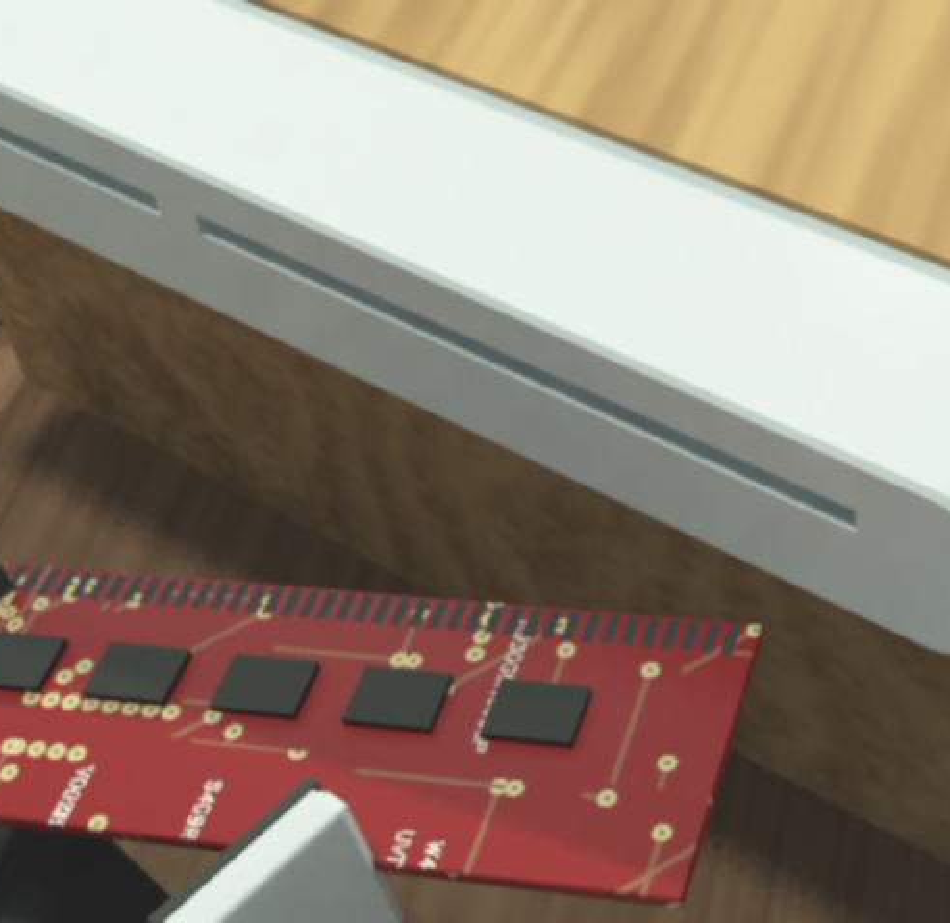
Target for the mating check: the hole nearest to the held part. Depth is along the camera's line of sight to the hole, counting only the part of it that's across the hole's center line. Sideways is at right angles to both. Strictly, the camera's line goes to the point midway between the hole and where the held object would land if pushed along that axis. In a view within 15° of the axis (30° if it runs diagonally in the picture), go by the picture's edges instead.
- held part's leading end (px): (366, 596)
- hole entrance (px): (497, 359)
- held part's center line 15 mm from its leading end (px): (311, 713)
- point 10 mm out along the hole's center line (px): (431, 419)
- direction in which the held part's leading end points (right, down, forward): [0.24, -0.70, 0.67]
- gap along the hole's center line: 20.1 mm
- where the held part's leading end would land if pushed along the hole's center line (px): (493, 476)
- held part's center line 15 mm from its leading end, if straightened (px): (262, 695)

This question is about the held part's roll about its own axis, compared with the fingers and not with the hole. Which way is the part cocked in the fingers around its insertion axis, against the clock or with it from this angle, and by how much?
With the clock, 5°

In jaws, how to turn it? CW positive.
-5°

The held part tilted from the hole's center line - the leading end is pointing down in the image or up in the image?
up

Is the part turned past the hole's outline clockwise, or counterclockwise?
counterclockwise

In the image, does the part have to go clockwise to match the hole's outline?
Yes.

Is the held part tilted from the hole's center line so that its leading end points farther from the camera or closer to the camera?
farther

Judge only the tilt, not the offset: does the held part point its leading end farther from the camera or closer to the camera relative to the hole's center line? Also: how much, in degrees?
13° farther

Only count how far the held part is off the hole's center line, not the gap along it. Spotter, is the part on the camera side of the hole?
No

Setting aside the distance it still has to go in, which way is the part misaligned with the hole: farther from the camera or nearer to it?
Farther
